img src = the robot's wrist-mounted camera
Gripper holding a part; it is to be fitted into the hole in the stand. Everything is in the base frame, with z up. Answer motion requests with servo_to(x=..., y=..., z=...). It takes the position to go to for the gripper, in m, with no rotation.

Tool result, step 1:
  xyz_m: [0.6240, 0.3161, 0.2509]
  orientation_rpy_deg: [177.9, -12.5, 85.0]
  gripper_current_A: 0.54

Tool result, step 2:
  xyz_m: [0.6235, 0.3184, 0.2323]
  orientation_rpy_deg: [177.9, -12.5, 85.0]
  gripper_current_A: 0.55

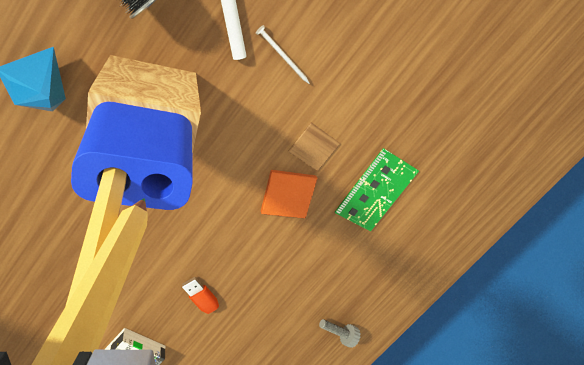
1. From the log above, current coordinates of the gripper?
[0.6235, 0.3184, 0.2323]
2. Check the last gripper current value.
0.55 A
